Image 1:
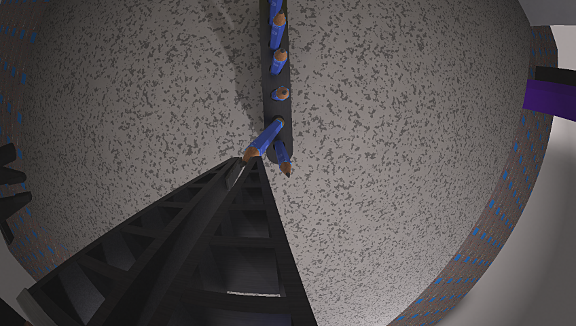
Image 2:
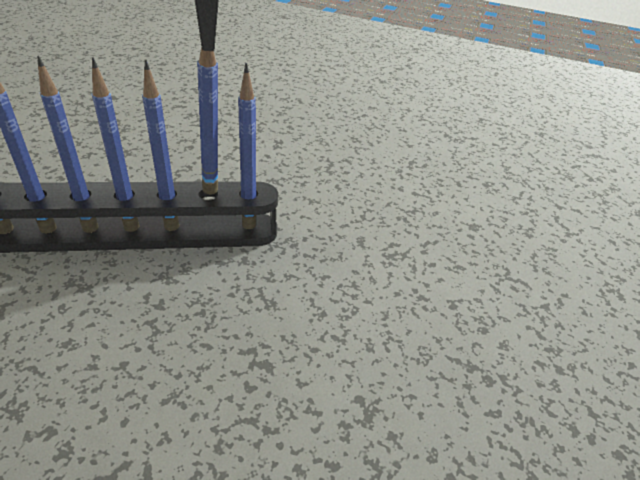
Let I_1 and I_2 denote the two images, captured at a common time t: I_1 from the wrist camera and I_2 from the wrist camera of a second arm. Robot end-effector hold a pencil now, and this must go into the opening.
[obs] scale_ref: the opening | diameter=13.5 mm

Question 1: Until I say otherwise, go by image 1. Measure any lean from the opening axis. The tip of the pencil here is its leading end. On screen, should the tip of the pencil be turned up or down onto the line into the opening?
down

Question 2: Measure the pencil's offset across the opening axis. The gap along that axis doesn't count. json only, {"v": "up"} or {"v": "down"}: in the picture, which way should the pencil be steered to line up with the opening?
{"v": "up"}

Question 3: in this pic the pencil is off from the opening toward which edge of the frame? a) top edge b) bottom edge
b

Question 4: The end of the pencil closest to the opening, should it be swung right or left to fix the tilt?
It should be swung left.

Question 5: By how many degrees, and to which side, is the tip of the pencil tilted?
13° to the right
